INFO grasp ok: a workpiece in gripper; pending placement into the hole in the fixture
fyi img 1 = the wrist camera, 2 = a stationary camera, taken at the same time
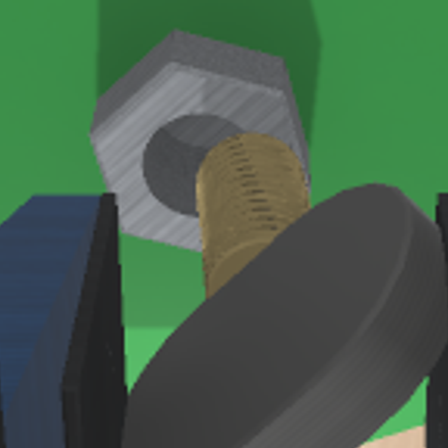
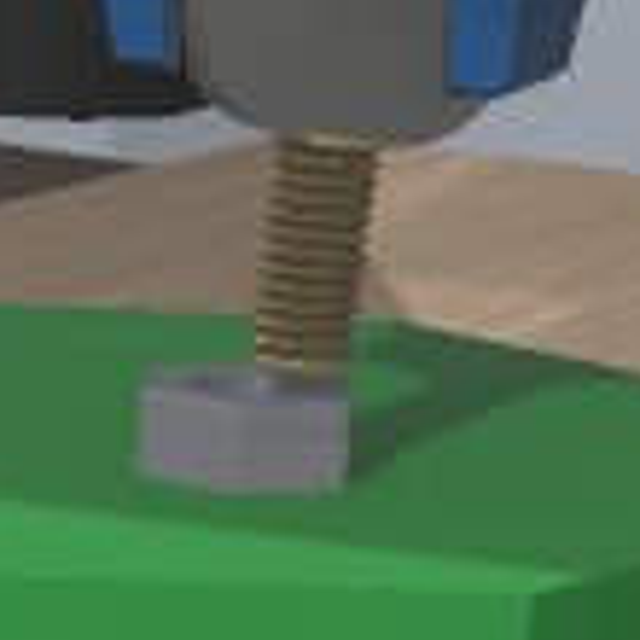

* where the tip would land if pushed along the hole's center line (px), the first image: (250, 166)
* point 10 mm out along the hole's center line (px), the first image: (195, 235)
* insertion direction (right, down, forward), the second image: [-0.06, 0.94, 0.33]
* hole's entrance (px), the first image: (200, 166)
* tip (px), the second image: (298, 362)

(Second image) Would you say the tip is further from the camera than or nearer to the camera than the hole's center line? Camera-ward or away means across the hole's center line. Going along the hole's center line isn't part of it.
nearer

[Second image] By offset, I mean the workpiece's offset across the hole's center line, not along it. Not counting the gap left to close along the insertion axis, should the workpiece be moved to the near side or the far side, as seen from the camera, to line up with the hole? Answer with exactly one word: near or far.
far
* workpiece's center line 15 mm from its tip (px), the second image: (328, 151)

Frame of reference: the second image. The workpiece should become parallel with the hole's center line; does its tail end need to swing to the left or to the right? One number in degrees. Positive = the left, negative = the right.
5

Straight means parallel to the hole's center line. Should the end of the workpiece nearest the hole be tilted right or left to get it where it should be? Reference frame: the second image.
right

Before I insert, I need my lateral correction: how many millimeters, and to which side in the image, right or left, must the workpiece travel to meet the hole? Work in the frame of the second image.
3.5 mm, left

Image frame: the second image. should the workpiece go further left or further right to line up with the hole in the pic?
further left
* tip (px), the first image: (250, 179)

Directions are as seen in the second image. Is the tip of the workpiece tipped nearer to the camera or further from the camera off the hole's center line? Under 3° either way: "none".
none

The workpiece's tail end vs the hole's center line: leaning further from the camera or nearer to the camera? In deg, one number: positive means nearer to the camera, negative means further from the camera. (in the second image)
-1
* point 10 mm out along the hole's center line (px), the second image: (255, 244)
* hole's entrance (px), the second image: (248, 383)
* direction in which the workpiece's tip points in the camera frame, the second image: [-0.14, 0.94, 0.30]
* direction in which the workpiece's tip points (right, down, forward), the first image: [-0.08, -0.39, 0.92]
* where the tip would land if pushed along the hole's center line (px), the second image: (296, 389)

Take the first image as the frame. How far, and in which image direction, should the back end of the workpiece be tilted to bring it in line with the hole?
4° to the left

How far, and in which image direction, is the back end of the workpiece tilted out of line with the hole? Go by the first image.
4° to the right
